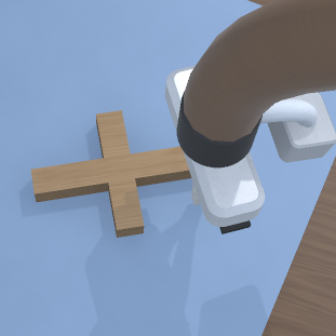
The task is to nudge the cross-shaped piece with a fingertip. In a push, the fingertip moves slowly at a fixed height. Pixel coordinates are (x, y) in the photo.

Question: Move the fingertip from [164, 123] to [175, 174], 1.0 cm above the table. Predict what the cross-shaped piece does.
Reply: It slides, and turns clockwise by about 20° (seen from above).

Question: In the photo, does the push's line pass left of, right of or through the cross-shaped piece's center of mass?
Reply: Right of it

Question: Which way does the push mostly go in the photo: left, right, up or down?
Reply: down
